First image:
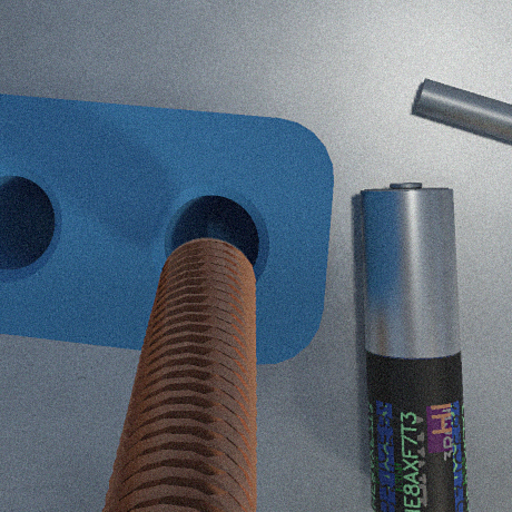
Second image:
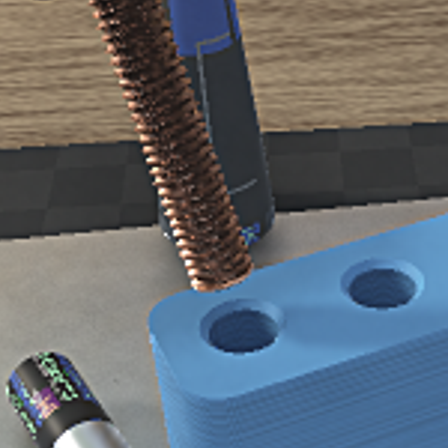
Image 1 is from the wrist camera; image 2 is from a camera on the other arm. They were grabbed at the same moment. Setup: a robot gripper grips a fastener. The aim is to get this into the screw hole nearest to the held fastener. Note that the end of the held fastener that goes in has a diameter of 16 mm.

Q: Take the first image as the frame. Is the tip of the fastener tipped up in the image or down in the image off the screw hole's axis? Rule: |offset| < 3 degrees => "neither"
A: Up

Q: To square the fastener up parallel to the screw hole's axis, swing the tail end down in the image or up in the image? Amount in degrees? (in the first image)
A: Up, 20 degrees

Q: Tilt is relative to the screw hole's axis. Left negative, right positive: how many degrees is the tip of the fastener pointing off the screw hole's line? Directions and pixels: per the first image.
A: -5°

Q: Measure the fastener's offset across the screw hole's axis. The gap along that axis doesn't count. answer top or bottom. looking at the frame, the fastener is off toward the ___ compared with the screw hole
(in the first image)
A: bottom

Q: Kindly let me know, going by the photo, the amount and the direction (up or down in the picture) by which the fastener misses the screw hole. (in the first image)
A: Down, 5 mm

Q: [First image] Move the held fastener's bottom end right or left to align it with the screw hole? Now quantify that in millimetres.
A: Left, 1 mm

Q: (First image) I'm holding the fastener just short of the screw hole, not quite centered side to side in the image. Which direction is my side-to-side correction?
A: Leftward.
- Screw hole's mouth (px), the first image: [209, 244]
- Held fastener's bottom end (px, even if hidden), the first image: [207, 279]
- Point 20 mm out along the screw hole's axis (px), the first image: [190, 254]
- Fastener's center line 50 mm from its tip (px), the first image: [182, 497]
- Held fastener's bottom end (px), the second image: [224, 278]
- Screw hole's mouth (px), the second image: [242, 325]
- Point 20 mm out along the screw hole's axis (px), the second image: [235, 258]
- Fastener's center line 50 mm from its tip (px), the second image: [152, 78]
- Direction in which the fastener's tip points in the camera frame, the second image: [0.28, 0.85, 0.45]
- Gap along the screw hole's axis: 12 mm
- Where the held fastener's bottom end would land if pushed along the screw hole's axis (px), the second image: [228, 317]
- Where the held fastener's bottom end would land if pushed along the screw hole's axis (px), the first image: [217, 271]

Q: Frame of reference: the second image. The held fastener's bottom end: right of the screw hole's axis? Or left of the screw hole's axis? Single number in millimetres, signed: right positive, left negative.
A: -3
